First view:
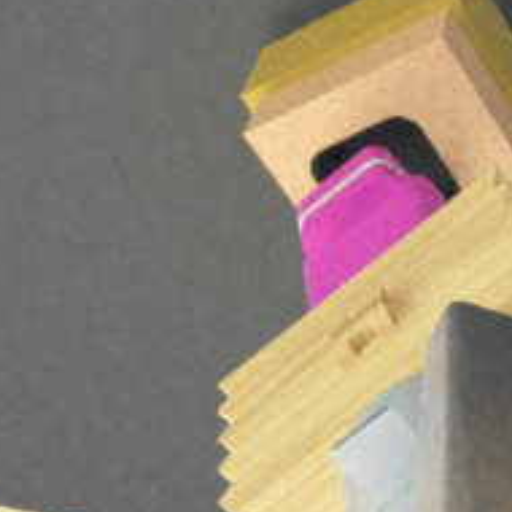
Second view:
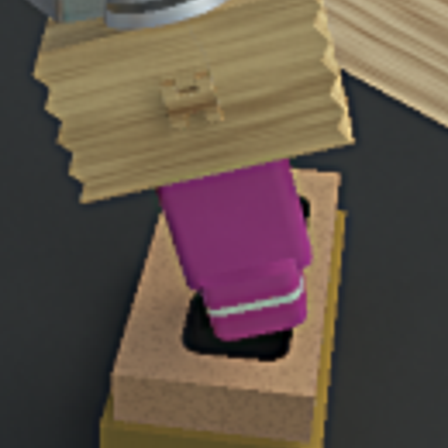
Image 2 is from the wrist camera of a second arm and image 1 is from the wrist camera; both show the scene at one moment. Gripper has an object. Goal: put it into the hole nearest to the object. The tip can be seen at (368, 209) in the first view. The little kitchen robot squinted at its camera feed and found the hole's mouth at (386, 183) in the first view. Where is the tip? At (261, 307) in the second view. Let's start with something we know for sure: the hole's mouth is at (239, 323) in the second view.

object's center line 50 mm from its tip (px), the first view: (411, 372)
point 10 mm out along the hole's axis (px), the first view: (379, 216)
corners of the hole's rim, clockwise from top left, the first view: (306, 161), (406, 113), (466, 204), (368, 248)
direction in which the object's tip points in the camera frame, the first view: [-0.21, -0.36, 0.91]
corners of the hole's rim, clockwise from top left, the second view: (197, 288), (293, 298), (284, 360), (182, 349)
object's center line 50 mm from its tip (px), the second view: (194, 79)
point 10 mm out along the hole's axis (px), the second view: (241, 282)
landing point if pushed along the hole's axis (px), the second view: (260, 321)
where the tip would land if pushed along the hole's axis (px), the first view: (370, 198)

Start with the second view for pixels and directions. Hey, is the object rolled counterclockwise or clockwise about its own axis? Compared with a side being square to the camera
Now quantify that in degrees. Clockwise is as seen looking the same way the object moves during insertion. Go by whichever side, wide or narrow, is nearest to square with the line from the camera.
clockwise, 8 degrees

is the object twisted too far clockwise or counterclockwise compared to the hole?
counterclockwise

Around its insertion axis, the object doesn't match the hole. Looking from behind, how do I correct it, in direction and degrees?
Clockwise by 7°

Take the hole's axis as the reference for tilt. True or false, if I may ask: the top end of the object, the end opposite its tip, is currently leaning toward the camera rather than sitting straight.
False

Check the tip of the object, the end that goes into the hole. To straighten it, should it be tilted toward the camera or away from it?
Away from it

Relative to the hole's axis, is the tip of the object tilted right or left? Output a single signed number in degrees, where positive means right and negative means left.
+16

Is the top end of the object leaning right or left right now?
Left

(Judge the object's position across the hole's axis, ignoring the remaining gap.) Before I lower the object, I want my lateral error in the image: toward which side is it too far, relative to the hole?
The right.

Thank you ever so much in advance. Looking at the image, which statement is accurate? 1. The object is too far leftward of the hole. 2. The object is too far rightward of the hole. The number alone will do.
2

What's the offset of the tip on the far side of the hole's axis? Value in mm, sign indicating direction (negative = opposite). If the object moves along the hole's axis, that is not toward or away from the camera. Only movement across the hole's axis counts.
+1.0

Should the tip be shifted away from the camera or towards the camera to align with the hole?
towards

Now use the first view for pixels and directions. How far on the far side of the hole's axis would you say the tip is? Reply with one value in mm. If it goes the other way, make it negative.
+3.6

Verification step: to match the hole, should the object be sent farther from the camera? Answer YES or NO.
NO

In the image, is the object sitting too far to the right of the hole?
No

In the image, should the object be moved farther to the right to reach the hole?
Yes
